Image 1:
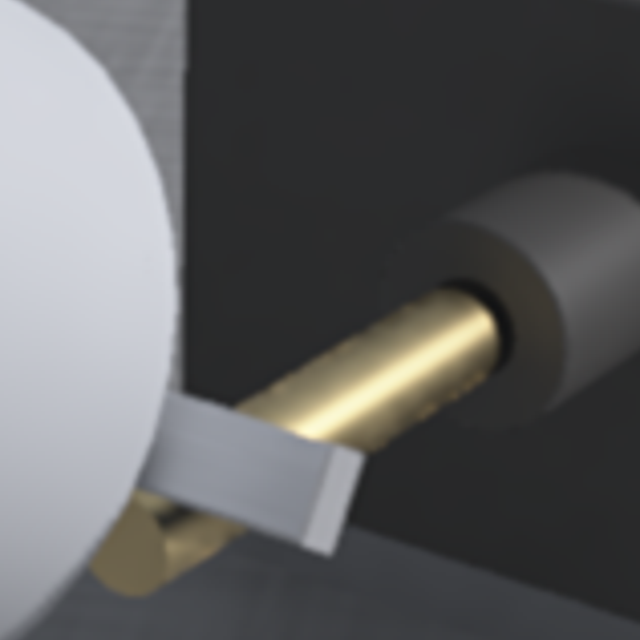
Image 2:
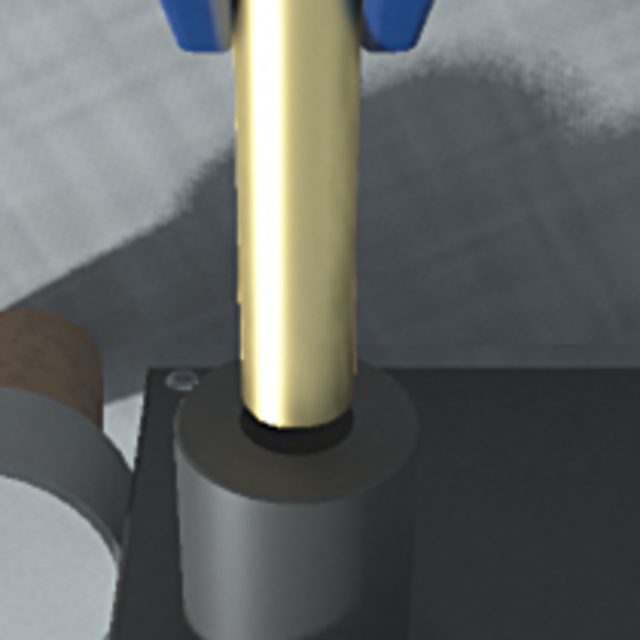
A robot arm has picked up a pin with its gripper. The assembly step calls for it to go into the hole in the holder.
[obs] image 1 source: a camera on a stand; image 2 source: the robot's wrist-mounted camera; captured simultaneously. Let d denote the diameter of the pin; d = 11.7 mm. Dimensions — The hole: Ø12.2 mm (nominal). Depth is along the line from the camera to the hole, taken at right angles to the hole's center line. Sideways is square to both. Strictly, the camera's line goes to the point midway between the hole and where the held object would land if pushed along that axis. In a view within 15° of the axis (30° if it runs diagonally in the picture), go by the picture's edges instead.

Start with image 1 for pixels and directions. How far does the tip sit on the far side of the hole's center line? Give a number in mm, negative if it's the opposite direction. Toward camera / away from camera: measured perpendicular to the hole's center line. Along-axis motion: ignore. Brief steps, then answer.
Image 1: tip at [453, 337], hole at [470, 327]
Image 2: tip at [298, 391], hole at [296, 418]
Let g be the gap along the axis, d the offset away from image 1's camera, and s the offset downward in image 1
s ≈ -0.1 mm
In image 1 it looks 2.3 mm out along the axis: 0.63 g + 0.78 d = 2.3
In image 2 it looks 0.1 mm across the axis (right is positive): 0.75 d - 0.66 s = 0.1
Solving: g = 3.6 mm, d = 0.0 mm
So: 0.0
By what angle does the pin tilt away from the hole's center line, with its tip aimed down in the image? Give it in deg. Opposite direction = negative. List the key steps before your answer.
Tip at [453, 337]
50 mm back along its center line: [199, 495]
If it were straight, that would be at [198, 495]
The difference has a component of 0.5 px down in the image
At about 9.5 px/mm, that's 0.5 / 9.5 = 0.1 mm
Its rear end leans asin(0.1 / 50) = 0° that way
So: 0
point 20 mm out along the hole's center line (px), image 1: [375, 386]
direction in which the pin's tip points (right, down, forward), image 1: [0.57, -0.23, 0.78]
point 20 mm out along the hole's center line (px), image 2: [296, 258]
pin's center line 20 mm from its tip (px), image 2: [297, 228]
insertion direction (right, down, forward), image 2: [0.01, 0.87, 0.49]
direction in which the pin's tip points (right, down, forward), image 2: [0.01, 0.87, 0.49]
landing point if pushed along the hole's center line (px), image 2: [298, 417]
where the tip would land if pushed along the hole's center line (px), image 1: [469, 326]
